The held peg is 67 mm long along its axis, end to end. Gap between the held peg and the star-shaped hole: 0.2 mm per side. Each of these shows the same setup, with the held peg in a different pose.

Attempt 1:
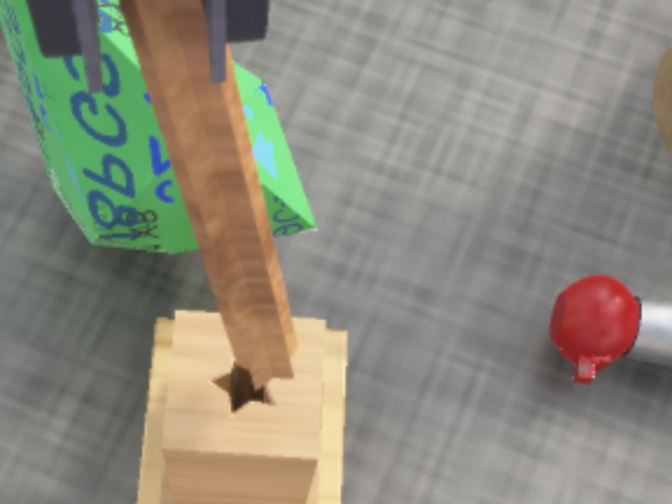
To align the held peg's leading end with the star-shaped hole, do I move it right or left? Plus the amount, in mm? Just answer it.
Left, 2.8 mm

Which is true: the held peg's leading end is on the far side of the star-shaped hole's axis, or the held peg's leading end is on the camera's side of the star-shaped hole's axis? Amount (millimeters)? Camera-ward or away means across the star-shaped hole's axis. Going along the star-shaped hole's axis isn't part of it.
Camera's side, 0.1 mm

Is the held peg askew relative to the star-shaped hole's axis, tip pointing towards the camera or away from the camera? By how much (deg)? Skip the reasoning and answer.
Towards, 13°

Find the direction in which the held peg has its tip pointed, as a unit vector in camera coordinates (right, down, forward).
[0.21, 0.52, 0.83]

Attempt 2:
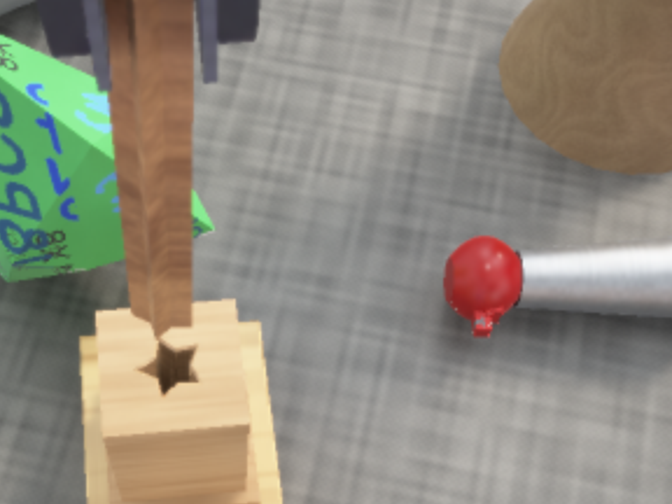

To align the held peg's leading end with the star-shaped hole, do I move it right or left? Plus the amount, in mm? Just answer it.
0.0 mm

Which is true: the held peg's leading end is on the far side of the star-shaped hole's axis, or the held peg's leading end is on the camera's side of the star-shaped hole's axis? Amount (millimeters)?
Far side, 1.7 mm

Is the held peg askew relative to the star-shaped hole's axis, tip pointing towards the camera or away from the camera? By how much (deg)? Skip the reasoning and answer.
Away, 1°

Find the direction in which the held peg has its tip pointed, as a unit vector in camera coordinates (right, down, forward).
[-0.02, 0.37, 0.93]

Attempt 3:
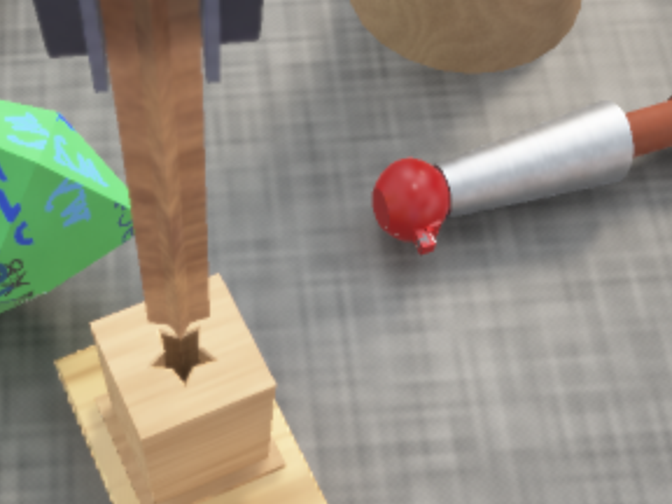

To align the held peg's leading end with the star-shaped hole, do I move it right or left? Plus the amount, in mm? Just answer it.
Left, 0.1 mm

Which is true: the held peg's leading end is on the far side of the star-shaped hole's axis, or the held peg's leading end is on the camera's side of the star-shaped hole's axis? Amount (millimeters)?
Far side, 0.2 mm

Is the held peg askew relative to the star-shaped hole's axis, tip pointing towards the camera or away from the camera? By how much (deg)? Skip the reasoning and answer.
Away, 1°

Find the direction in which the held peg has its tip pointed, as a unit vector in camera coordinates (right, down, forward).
[0.02, 0.36, 0.93]

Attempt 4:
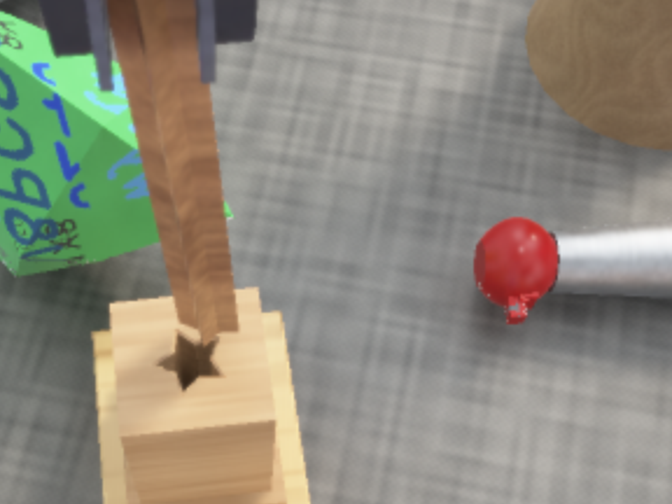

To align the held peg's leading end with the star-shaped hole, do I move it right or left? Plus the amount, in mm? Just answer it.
Left, 3.0 mm

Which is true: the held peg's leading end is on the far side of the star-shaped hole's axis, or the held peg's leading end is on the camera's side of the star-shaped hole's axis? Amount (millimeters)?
Far side, 3.3 mm

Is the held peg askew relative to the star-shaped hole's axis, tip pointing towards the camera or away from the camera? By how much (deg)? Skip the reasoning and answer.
Towards, 1°

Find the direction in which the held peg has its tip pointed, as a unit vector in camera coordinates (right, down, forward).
[0.09, 0.39, 0.92]

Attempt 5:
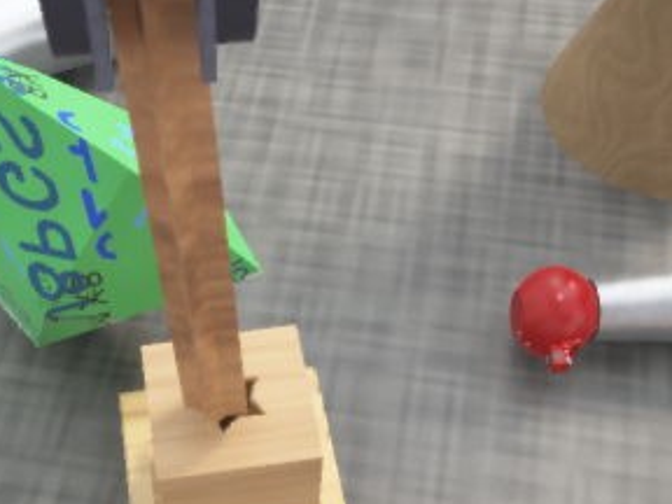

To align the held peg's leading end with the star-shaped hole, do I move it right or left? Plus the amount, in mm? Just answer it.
Right, 1.2 mm

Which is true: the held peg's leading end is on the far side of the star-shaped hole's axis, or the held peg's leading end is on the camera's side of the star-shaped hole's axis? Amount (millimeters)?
Camera's side, 1.3 mm

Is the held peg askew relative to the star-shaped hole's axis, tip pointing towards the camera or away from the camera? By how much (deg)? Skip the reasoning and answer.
Towards, 10°

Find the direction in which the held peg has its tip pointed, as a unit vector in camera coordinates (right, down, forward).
[0.11, 0.62, 0.78]

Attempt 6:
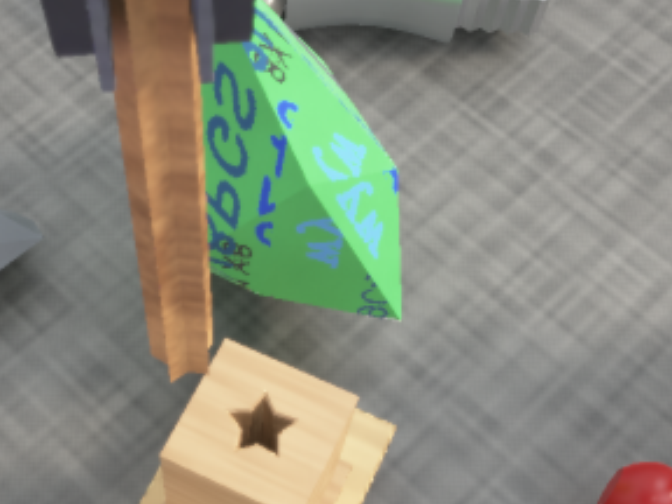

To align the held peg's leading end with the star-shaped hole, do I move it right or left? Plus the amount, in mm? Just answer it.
Right, 9.3 mm

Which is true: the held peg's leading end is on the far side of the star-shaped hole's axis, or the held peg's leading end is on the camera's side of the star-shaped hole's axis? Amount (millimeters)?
Far side, 4.6 mm

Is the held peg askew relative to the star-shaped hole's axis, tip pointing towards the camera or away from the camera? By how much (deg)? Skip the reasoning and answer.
Towards, 7°

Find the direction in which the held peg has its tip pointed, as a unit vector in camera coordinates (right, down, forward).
[0.03, 0.49, 0.87]

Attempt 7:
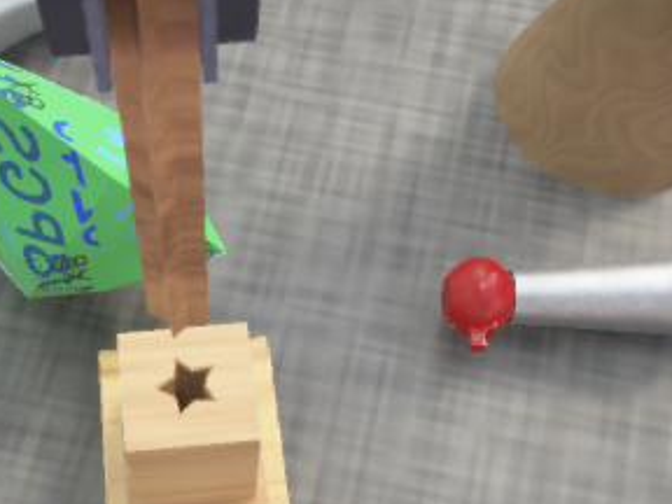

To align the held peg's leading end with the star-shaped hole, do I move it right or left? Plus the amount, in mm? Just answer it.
0.0 mm

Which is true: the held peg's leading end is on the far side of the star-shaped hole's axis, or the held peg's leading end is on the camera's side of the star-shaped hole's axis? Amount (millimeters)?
0.0 mm

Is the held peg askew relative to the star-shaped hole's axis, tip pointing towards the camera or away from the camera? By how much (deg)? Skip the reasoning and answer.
0°

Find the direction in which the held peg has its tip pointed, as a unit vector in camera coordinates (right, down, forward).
[0.02, 0.36, 0.93]
